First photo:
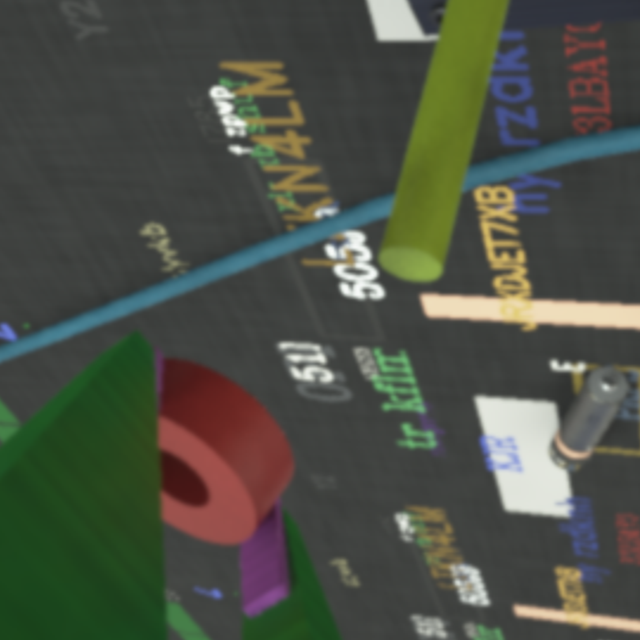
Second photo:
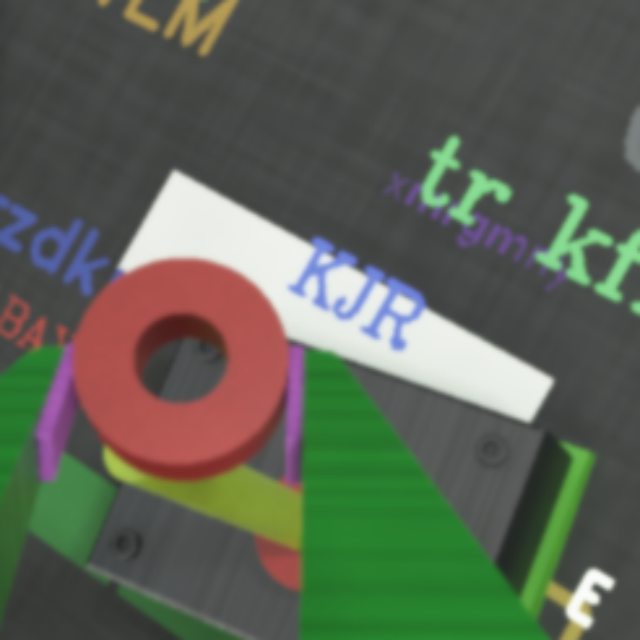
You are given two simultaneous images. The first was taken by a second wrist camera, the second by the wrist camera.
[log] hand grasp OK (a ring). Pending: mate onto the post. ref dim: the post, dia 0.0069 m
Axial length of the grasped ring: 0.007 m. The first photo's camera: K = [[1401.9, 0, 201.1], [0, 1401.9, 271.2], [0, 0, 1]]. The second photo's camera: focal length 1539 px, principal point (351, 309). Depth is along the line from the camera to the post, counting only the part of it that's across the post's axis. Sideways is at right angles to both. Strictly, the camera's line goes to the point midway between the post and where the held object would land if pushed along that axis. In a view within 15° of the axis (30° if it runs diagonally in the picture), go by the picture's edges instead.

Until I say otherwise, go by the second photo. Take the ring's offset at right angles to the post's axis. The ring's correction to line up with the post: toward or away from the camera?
Away

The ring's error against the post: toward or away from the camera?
Toward

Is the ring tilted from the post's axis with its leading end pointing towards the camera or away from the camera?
away

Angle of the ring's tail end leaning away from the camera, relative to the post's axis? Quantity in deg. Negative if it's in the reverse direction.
-17.2

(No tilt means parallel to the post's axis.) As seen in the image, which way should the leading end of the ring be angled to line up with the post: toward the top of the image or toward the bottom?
top

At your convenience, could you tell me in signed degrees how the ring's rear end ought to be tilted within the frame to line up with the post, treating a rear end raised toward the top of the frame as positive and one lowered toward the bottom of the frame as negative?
-10.7°
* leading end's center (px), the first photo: (215, 424)
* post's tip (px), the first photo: (410, 264)
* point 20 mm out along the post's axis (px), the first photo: (366, 433)
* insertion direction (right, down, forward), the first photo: [0.29, -0.85, 0.44]
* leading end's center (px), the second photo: (187, 381)
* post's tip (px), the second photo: (134, 448)
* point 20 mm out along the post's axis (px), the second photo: (36, 404)
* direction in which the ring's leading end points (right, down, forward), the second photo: [-0.03, 0.32, 0.95]
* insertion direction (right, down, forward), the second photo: [0.32, 0.28, 0.91]
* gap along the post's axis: 28 mm
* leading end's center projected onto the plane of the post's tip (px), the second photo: (304, 449)
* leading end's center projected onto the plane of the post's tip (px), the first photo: (294, 169)

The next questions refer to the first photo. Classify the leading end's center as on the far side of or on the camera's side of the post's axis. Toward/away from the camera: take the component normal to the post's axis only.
camera's side
